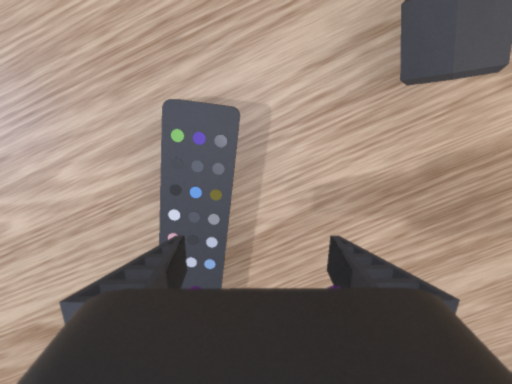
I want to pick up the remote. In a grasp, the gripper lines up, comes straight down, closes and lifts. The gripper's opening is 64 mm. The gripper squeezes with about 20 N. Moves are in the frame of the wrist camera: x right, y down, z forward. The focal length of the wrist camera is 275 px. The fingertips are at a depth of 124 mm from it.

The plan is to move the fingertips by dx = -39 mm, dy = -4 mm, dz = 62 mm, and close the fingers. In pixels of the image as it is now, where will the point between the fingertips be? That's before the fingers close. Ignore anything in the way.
(199, 226)

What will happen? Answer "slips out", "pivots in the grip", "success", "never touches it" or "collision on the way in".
success
